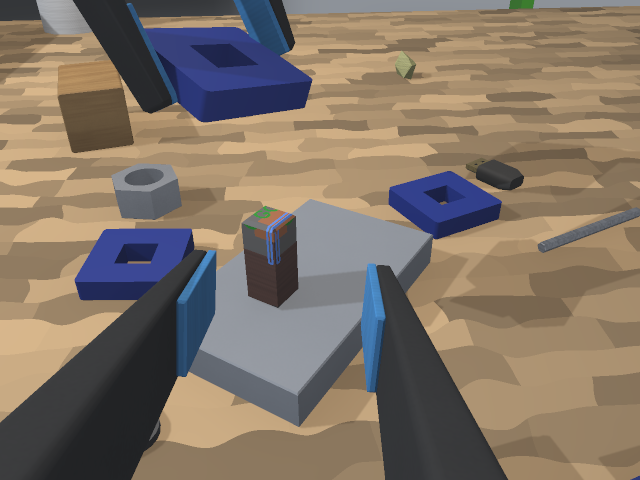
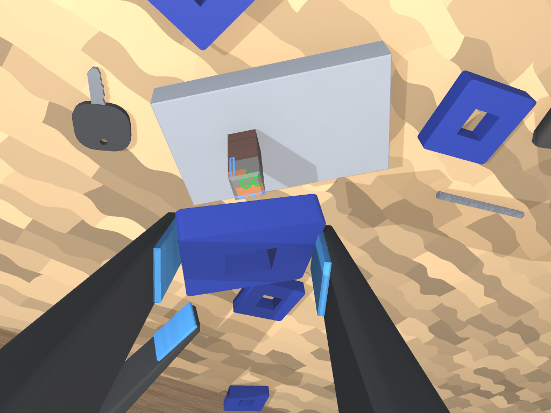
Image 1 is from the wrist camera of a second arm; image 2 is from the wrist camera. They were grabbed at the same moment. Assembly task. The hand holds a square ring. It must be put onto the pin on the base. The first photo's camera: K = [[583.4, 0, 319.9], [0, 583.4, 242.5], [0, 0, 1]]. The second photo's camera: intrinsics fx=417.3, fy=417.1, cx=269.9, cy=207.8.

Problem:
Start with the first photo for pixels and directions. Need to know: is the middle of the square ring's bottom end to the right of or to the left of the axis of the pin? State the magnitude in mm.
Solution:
Left, 13.0 mm
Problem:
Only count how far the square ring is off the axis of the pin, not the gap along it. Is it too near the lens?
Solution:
No
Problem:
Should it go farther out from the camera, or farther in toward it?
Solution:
Farther in toward the camera, 12.5 mm.
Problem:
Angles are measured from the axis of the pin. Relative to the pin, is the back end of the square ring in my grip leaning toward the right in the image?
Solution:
Yes
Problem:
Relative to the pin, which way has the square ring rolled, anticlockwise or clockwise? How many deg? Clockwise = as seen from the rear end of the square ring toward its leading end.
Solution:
Clockwise, 15 deg
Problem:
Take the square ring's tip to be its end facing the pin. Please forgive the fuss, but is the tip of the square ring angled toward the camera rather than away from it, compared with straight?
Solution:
No
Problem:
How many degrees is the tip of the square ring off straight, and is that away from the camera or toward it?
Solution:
6°, away from the camera
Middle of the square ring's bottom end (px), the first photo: [219, 84]
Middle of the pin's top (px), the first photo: [268, 216]
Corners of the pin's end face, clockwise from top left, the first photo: [246, 219], [265, 205], [290, 213], [272, 227]
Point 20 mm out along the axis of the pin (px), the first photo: [265, 165]
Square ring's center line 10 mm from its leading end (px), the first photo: [224, 55]
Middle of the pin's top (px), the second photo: [247, 188]
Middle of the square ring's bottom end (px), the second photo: [244, 235]
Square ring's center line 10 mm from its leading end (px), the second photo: [250, 262]
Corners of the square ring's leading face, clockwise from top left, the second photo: [174, 209], [318, 192], [295, 254], [183, 271]
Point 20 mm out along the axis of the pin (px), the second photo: [249, 220]
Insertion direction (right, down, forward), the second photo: [-0.08, -0.69, 0.72]
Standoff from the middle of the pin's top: 44.6 mm
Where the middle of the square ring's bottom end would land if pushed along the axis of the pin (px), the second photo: [240, 155]
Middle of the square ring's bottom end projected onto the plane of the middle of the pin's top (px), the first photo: [231, 202]
